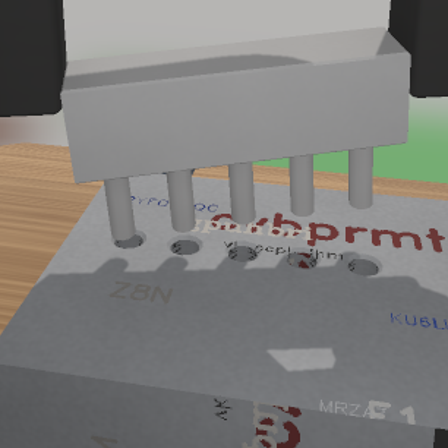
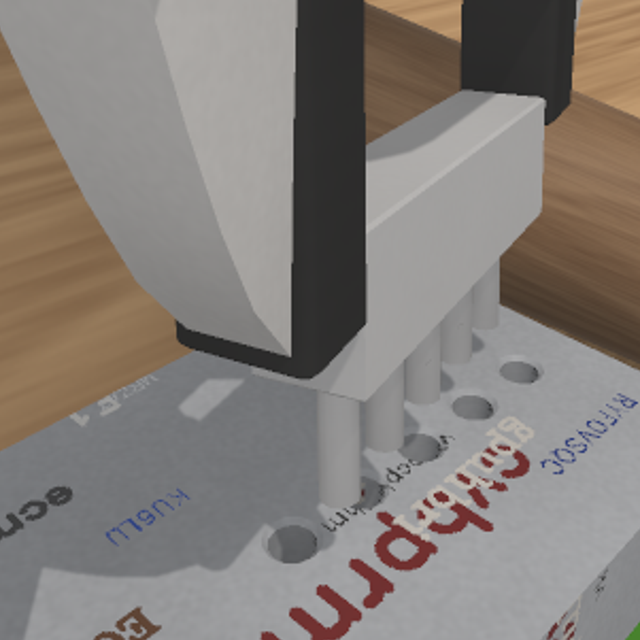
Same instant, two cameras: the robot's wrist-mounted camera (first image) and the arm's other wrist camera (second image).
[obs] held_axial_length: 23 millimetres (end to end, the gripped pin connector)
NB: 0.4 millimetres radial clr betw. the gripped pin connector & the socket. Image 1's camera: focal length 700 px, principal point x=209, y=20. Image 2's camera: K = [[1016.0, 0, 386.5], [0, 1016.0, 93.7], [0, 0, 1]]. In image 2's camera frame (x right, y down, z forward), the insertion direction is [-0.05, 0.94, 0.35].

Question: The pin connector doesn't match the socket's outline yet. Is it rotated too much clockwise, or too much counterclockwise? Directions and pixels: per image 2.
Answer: It's rotated too much counterclockwise.
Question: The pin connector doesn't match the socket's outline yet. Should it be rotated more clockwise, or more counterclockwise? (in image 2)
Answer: It should be rotated more clockwise.
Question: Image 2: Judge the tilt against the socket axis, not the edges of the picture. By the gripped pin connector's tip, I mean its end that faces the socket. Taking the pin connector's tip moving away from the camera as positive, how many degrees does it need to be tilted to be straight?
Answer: 7°
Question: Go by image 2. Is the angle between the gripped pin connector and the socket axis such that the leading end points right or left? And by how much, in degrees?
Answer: Right, 3 degrees
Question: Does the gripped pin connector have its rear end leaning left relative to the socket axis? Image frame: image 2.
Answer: Yes
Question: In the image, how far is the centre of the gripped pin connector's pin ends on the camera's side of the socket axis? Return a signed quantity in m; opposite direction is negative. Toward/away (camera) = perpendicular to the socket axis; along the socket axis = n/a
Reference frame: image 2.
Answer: 0.0000
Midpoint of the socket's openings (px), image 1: x=242, y=251
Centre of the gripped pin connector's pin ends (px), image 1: x=243, y=217
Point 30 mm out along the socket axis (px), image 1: x=248, y=38
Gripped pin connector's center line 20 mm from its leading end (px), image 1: x=234, y=82
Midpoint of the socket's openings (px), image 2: x=420, y=443
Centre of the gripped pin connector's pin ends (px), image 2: x=422, y=396
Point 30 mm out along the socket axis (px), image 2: x=441, y=140
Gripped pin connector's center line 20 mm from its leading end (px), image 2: x=423, y=182
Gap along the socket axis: 0.0051 m
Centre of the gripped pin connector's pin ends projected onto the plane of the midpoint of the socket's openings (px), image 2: x=419, y=443
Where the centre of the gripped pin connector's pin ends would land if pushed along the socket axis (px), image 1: x=242, y=251
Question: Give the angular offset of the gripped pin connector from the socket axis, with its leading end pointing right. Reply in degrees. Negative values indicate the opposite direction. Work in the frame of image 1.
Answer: 4
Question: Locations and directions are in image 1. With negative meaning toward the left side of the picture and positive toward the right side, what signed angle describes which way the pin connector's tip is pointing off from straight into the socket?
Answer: +4°
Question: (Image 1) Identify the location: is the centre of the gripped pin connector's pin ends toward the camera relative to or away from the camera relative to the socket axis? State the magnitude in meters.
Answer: Toward, 0.0001 m
